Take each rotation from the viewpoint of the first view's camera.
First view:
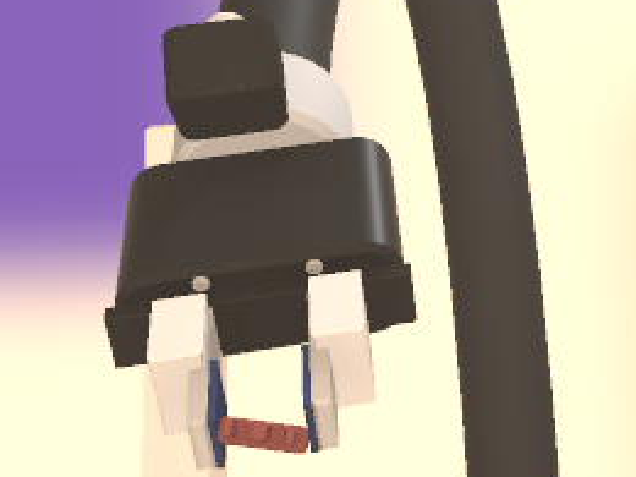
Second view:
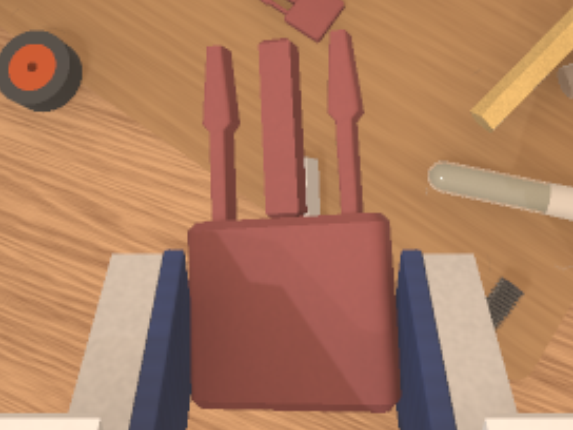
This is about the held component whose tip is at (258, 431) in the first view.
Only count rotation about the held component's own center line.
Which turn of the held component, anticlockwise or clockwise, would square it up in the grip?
Anticlockwise
